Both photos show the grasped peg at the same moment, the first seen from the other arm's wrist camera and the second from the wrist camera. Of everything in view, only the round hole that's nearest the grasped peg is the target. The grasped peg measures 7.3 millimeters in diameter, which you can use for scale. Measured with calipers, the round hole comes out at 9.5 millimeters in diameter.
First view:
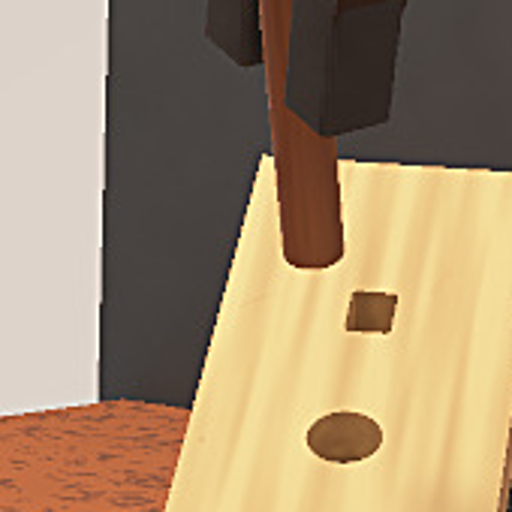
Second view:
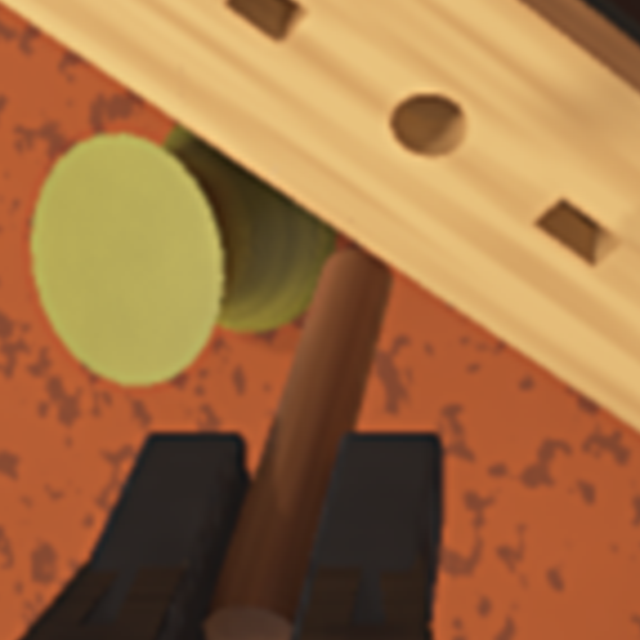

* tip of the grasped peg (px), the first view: (313, 251)
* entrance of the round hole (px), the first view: (344, 437)
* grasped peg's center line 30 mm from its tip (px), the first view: (294, 24)
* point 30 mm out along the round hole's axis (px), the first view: (334, 243)
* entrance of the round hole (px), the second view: (429, 125)
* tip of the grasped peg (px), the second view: (358, 277)
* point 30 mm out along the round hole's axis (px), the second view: (399, 307)
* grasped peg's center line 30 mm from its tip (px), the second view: (278, 545)
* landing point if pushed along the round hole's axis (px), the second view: (390, 125)
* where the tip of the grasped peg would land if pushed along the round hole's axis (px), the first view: (323, 416)
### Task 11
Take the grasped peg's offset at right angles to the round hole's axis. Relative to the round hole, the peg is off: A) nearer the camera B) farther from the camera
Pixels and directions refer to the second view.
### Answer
B
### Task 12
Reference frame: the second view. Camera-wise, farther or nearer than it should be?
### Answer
Farther
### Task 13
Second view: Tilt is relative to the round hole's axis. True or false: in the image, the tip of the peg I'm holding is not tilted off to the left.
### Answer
True
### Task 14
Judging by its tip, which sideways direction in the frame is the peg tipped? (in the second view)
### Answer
Right
